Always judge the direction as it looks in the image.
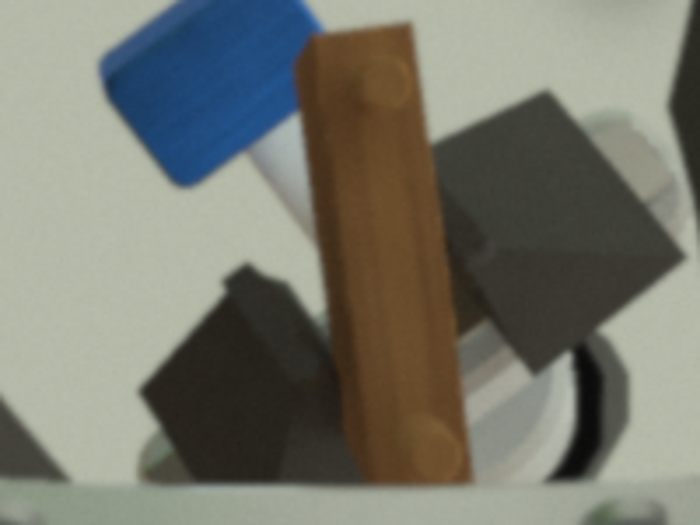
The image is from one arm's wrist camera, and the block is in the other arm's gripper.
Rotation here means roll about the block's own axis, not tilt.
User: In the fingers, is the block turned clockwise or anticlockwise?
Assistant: clockwise
